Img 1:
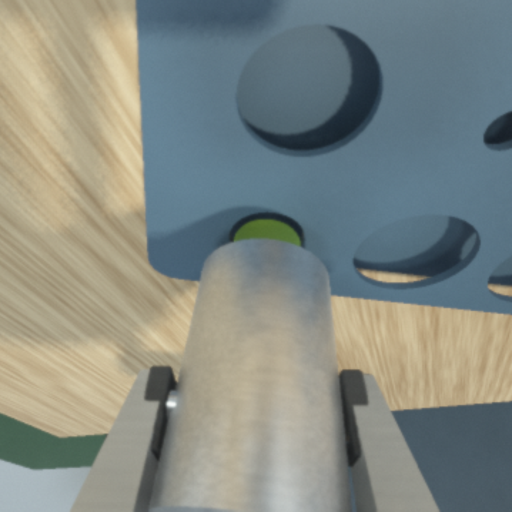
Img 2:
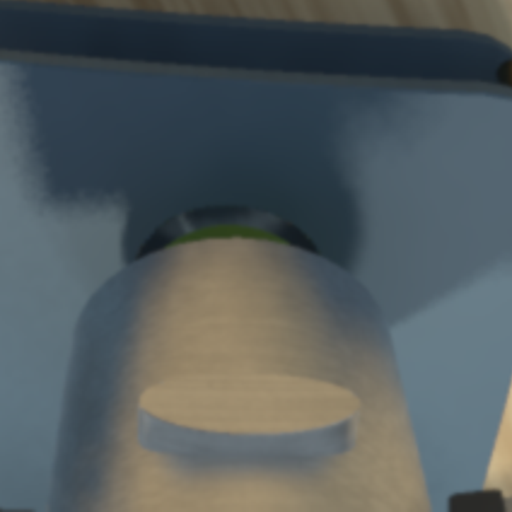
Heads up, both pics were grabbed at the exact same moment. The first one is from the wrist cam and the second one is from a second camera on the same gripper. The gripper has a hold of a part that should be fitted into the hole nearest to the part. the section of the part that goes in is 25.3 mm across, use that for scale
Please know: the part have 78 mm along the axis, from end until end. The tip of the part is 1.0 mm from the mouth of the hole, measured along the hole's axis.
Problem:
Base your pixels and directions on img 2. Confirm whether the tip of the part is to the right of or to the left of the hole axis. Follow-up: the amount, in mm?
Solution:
left, 0.1 mm
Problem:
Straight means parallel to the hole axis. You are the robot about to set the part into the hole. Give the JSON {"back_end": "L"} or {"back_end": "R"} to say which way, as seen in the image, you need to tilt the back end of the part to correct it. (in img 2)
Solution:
{"back_end": "L"}
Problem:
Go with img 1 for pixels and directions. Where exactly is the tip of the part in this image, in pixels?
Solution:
(267,240)
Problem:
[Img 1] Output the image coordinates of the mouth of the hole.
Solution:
(266,238)
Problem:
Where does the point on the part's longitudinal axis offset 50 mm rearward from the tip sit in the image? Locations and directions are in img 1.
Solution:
(258,383)
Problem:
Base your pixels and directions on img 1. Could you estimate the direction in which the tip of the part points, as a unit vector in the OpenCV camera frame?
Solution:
[0.09, -0.63, 0.77]
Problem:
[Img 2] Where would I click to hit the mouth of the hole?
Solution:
(230,284)
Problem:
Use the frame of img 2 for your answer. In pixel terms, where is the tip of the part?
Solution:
(229,288)
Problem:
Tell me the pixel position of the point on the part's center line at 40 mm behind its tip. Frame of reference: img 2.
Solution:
(236,488)
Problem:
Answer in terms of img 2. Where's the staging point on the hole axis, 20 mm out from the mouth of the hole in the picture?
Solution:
(223,374)
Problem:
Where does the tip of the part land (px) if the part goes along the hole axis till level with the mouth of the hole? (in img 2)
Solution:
(229,284)
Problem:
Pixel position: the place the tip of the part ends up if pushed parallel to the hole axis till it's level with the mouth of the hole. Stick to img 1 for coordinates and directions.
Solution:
(267,238)
